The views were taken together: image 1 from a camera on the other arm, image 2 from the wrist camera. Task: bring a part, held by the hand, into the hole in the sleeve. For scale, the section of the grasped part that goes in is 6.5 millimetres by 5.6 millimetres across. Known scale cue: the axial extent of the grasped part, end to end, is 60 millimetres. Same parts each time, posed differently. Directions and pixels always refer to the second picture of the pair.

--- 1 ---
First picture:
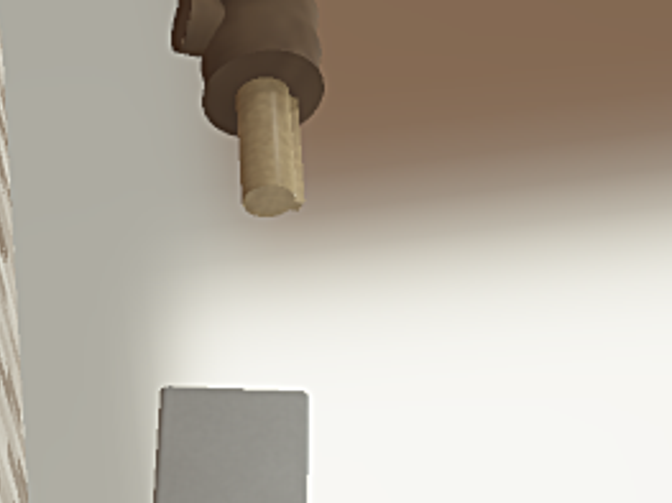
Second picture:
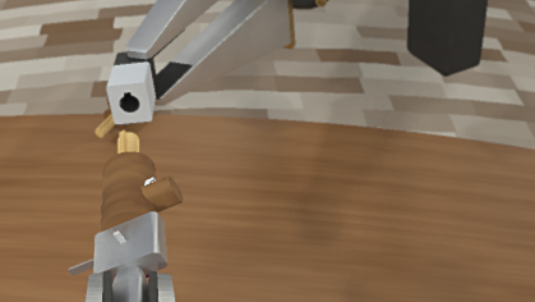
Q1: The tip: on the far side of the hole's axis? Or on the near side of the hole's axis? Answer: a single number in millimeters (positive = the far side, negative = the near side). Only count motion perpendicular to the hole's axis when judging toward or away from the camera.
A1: -3.8
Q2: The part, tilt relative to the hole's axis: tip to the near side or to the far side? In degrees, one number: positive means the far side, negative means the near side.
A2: -2
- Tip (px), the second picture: (128, 140)

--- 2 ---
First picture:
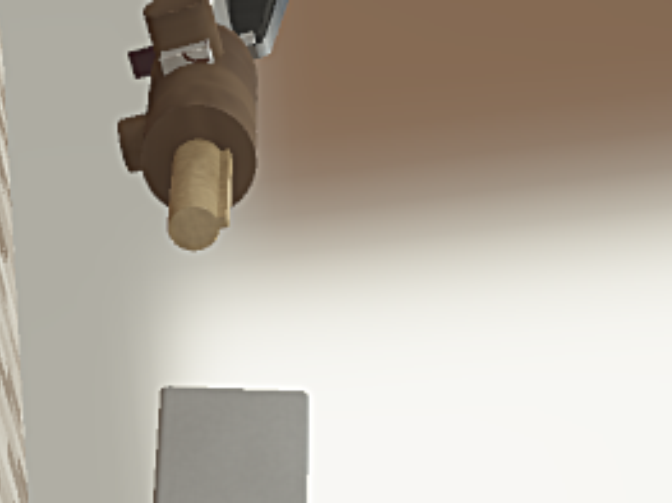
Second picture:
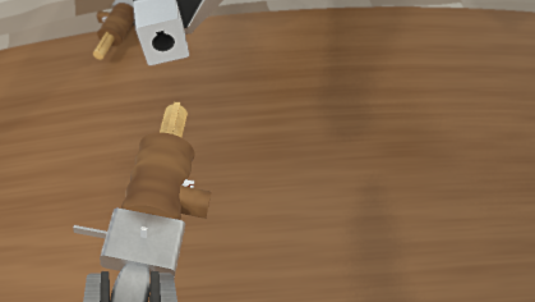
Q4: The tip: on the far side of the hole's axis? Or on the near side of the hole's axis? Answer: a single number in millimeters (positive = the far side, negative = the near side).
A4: 4.7
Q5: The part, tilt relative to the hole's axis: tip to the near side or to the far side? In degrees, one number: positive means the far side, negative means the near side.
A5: -2
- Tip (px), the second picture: (176, 111)

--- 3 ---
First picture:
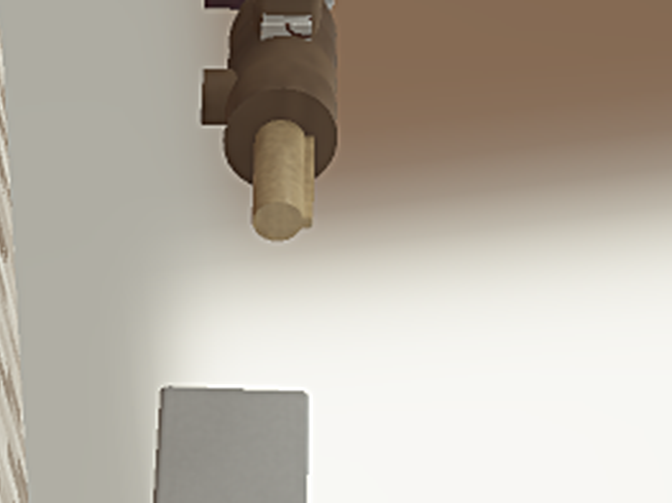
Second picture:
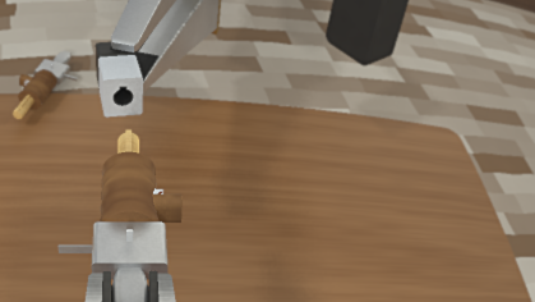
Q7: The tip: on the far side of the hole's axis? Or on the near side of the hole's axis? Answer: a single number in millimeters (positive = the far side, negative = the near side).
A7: -4.5
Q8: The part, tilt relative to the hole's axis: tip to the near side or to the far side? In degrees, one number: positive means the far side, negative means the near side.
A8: 2
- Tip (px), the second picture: (128, 140)
